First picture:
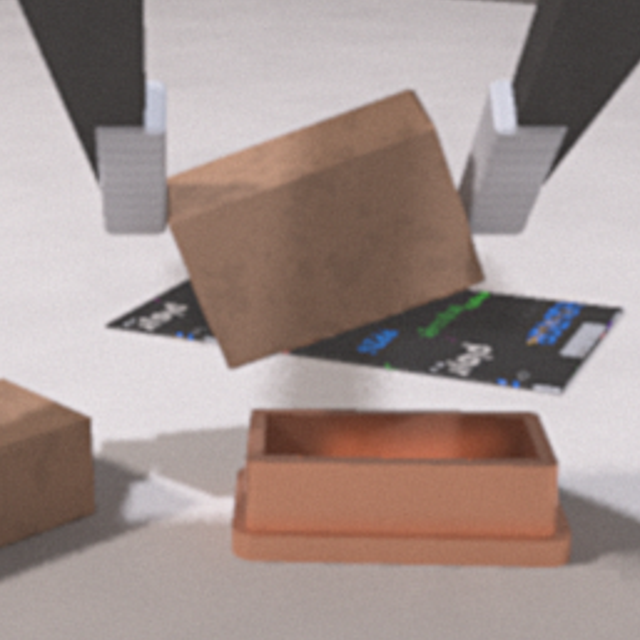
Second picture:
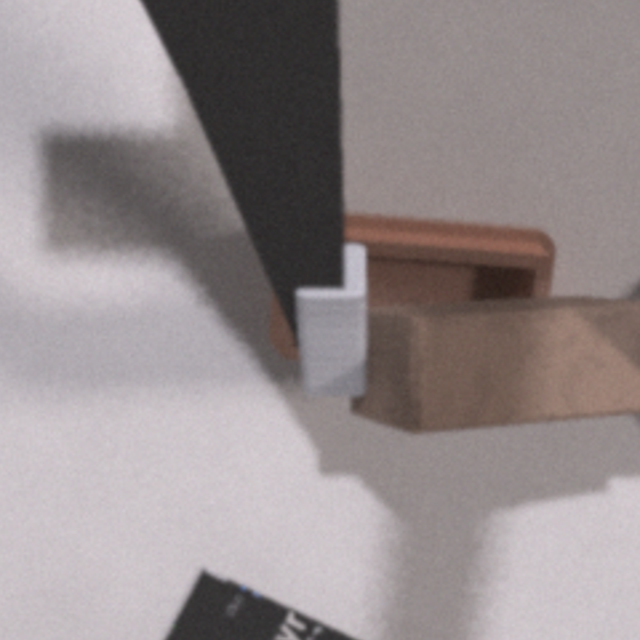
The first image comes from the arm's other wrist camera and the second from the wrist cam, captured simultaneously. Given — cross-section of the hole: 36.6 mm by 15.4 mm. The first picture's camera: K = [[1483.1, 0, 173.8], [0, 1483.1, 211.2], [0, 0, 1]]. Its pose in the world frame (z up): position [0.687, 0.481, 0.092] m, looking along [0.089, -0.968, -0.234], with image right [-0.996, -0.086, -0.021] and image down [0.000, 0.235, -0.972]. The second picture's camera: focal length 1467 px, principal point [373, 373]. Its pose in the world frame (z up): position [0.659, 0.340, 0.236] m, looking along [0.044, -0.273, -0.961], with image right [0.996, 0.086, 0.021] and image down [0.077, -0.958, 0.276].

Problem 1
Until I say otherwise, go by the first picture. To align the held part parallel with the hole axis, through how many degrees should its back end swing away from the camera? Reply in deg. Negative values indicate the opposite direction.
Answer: 13
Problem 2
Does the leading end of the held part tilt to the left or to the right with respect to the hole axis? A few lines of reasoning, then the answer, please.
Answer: Leading end at [349, 304]
20 mm back along its center line: [302, 178]
If it were straight, that would be at [351, 161]
The difference has a component of 47.2 px to the left
At about 7.58 px/mm, that's 47.2 / 7.58 = 6.2 mm
Its back end leans asin(6.2 / 20) = 18° that way, so its leading end points to the right
Answer: right
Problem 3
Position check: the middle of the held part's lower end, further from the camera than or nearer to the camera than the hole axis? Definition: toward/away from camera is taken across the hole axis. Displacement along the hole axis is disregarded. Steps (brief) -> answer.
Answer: The first picture: leading end at [349, 304], hole at [397, 435]
The second picture: leading end at [464, 352], hole at [414, 307]
Let g be the gap along the axis, d the offset away from the first picture's camera, and s the offset to the right in the first picture
s ≈ -6.6 mm
In the first picture it looks 17.5 mm out along the axis: 0.93 g + 0.38 d + 0.01 s = 17.5
In the second picture it looks 7.8 mm out along the axis: 0.24 g + 0.92 d - 0.32 s = 7.8
Solving: g = 18.3 mm, d = 1.4 mm
Answer: further
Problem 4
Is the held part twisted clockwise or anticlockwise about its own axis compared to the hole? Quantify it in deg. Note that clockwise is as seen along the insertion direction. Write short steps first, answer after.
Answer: Across its leading end, its midline runs from [232, 346] to [469, 262]
Matched to the hole, that would run from [232, 340] to [471, 267]
So it's rolled about 5° anticlockwise
Answer: 5 degrees anticlockwise
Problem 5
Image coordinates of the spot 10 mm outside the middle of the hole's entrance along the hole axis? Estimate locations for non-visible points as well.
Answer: [398, 367]
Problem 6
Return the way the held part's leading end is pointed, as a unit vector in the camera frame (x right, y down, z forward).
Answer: [0.36, 0.85, 0.38]
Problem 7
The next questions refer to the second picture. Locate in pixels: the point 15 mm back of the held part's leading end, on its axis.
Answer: [510, 361]
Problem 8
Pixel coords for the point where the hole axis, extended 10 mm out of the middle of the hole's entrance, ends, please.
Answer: [417, 323]
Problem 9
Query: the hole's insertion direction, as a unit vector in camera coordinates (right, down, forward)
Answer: [-0.02, -0.28, 0.96]
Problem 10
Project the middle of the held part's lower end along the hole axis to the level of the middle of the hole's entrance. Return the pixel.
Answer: [454, 321]
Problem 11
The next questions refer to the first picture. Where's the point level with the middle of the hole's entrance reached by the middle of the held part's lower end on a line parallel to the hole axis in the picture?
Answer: [349, 430]
